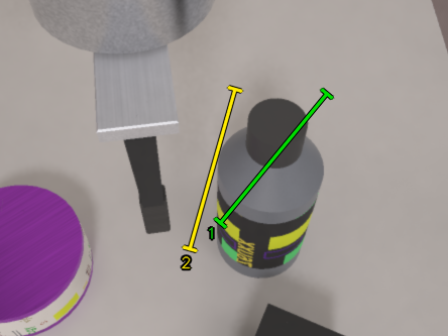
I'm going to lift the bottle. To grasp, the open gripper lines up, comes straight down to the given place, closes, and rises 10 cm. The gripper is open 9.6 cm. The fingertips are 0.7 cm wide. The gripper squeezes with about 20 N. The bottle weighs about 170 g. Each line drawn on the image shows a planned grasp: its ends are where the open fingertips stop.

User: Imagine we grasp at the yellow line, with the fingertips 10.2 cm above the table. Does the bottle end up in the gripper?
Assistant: No.
